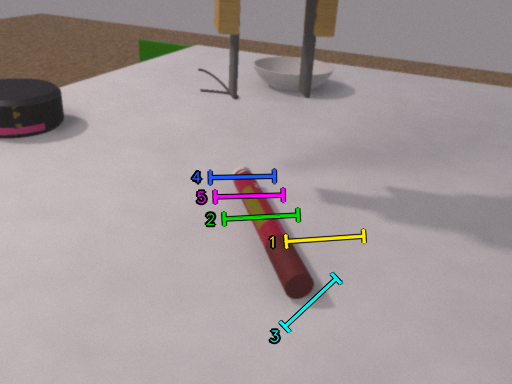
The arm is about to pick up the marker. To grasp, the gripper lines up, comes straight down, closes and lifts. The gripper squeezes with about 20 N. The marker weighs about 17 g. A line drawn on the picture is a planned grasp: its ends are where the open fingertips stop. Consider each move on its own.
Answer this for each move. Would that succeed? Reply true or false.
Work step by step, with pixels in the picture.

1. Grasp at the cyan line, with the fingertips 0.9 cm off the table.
Open fingertips: (284, 326) and (336, 278)
Way in: clear.
The fingers overlap it by 0.7 cm from their tips.
They only catch its edge, so the first finger pushes it aside.
Answer: false

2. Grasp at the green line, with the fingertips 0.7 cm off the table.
Open fingertips: (224, 219) and (298, 215)
Way in: clear.
The fingers overlap it by 0.9 cm from their tips.
Width at the pads: 1.6 cm
Once gripped, the pads press on it head-on.
Weight: about 17 g
Center of mass: (265, 221), 0.8 cm horizontally from the middle of where it's gripped
The pads can hold that.
Answer: true

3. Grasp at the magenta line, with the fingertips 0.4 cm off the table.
Open fingertips: (215, 196) and (283, 195)
Way in: clear.
The fingers overlap it by 1.2 cm from their tips.
Width at the pads: 1.7 cm
Once gripped, the pads press on it head-on.
Weight: about 17 g
Center of mass: (265, 221), 4.4 cm horizontally from the middle of where it's gripped
The pads can hold that.
Answer: true

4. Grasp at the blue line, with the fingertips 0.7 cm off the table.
Open fingertips: (210, 177) and (274, 176)
Way in: clear.
The fingers overlap it by 0.9 cm from their tips.
Width at the pads: 1.6 cm
Once gripped, the pads press on it head-on.
Weight: about 17 g
Center of mass: (265, 221), 6.7 cm horizontally from the middle of where it's gripped
The pads can hold that.
Answer: true
